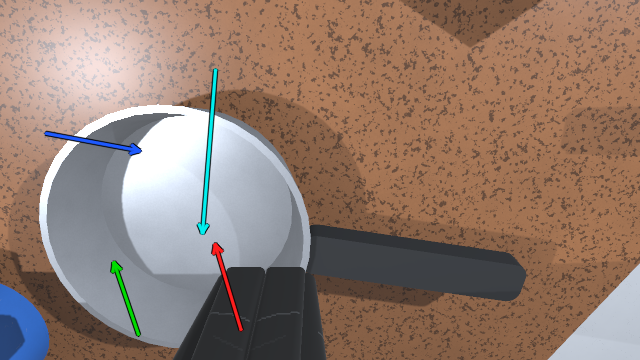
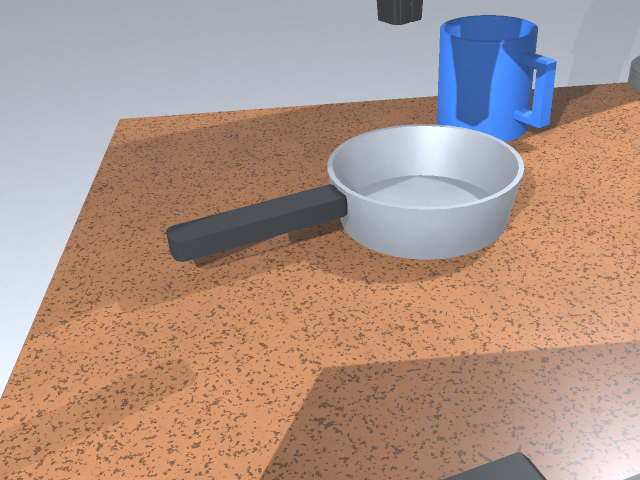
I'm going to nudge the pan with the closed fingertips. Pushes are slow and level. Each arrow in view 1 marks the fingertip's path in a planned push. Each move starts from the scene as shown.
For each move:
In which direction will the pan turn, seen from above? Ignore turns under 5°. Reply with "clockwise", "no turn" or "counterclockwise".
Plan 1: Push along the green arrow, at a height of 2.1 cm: clockwise
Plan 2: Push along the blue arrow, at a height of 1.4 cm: clockwise
